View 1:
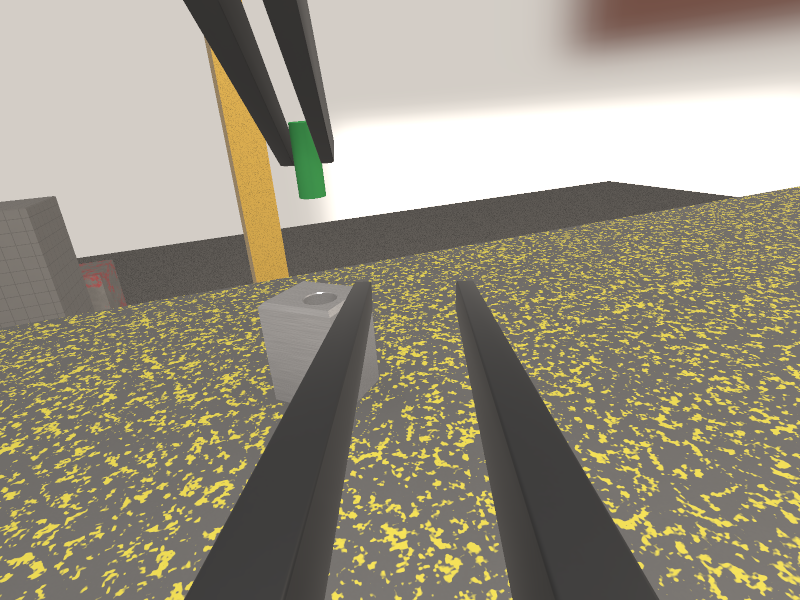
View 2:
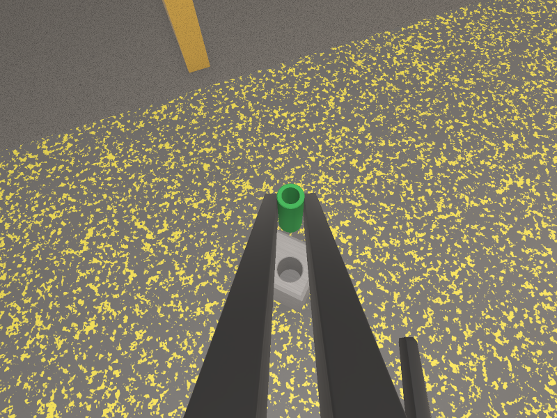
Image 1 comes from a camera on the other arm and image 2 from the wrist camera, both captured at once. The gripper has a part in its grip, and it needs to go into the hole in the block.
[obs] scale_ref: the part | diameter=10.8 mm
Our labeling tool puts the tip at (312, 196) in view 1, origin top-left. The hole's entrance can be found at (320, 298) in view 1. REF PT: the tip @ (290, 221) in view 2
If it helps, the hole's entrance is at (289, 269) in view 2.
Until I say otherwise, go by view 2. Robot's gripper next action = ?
Move the part 12.2 mm nearer to the camera. Then push it straight in.
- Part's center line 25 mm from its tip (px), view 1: (303, 130)
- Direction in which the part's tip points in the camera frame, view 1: [0.07, 0.92, 0.39]
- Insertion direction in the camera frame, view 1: [0.07, 0.93, 0.37]
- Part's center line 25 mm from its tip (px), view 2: (290, 199)
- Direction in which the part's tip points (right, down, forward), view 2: [0.02, 0.38, 0.92]
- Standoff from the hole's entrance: 39.3 mm
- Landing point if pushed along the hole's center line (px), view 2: (290, 247)
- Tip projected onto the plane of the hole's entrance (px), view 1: (325, 287)
